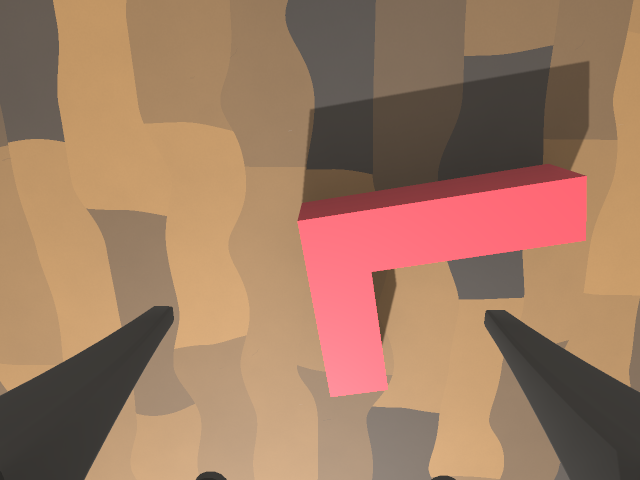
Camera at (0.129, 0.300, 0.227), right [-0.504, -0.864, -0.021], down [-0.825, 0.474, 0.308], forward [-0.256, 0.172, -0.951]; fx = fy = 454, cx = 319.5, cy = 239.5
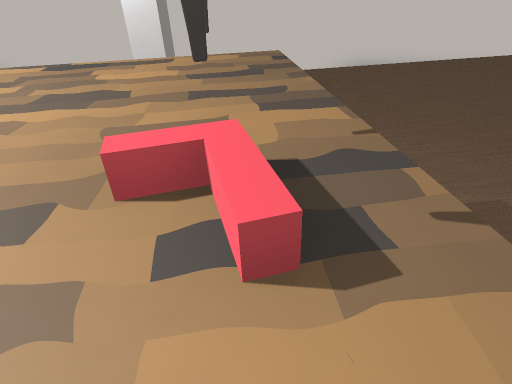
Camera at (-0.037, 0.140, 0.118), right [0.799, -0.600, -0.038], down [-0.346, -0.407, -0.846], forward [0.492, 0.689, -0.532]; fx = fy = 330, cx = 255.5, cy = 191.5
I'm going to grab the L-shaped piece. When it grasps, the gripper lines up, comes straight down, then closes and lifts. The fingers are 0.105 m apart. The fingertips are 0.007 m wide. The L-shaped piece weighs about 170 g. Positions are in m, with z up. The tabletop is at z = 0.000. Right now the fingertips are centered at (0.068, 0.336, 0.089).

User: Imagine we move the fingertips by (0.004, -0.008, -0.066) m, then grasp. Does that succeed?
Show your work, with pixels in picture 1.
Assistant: Open fingertips: (227, 235) and (451, 236)
Their height above the table: 0.023 m
Way in: a finger hits the L-shaped piece at (468, 238).
Answer: No
